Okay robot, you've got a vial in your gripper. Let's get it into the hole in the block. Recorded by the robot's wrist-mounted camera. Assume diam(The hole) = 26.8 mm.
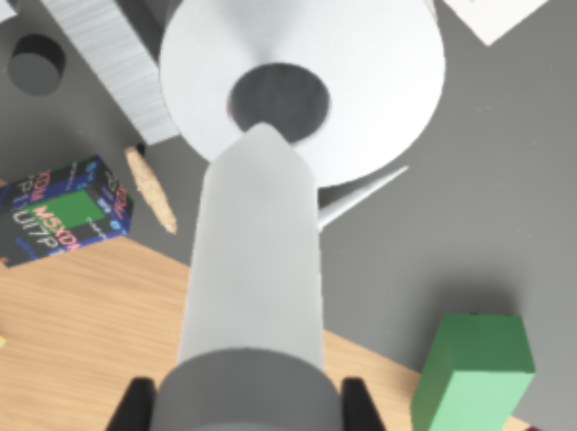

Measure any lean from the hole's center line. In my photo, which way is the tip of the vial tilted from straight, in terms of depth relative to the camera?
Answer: Away from the camera
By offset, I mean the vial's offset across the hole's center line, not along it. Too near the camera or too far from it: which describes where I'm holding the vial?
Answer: Too near the camera.
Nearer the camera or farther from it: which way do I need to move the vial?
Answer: Farther from it.
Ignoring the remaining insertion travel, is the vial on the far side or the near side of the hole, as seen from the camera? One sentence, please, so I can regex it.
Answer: It is on the near side.
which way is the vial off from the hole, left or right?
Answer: left
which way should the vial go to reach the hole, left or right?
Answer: right
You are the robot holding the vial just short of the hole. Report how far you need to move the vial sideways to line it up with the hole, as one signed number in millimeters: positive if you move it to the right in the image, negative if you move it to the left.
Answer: +4.1 mm
